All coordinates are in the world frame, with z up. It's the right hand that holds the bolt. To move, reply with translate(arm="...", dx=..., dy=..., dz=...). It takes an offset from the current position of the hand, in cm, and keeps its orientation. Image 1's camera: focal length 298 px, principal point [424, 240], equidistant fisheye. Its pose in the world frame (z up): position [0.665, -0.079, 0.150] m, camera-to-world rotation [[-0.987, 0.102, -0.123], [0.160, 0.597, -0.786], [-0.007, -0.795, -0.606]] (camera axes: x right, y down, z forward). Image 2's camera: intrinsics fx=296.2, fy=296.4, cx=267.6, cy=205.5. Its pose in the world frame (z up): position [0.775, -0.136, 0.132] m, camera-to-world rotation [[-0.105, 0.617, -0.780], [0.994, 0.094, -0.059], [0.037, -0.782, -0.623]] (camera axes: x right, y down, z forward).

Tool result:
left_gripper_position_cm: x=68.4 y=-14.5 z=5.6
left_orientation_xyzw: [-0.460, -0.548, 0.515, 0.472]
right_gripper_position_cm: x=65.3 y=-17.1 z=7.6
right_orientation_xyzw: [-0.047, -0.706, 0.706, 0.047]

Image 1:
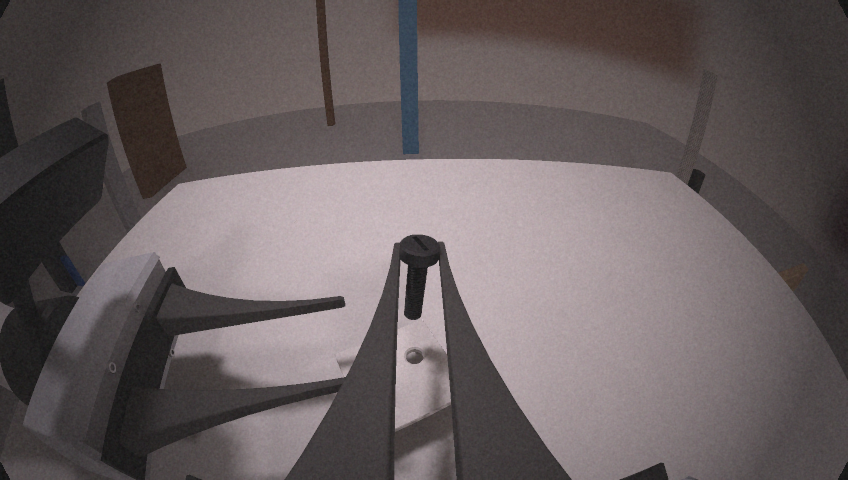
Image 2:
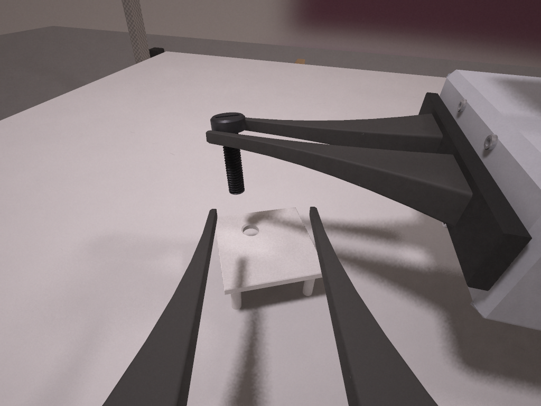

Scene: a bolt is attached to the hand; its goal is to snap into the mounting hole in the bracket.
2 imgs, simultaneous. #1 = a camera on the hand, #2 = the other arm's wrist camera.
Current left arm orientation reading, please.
[-0.460, -0.548, 0.515, 0.472]
